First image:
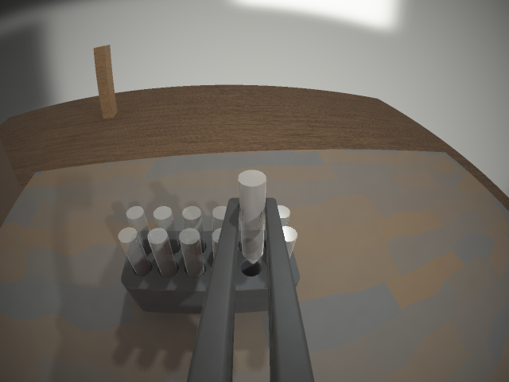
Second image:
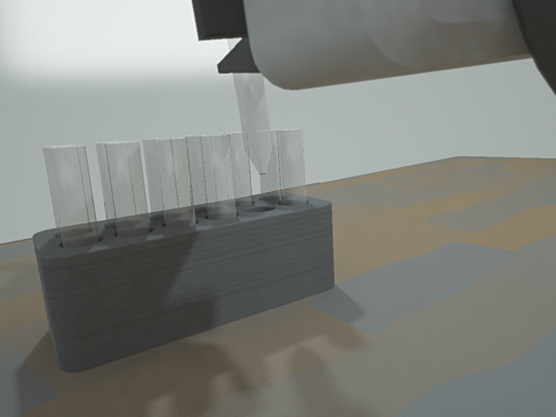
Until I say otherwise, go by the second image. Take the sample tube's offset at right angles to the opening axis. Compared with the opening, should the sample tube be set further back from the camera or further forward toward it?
Further back
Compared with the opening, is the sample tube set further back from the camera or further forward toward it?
Further forward
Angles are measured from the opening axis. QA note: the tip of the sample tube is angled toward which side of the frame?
Right
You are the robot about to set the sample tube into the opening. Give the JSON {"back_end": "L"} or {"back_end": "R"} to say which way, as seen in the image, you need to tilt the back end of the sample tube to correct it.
{"back_end": "R"}
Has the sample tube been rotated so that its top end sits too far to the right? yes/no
no
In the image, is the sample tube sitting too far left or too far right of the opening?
Right
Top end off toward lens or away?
toward
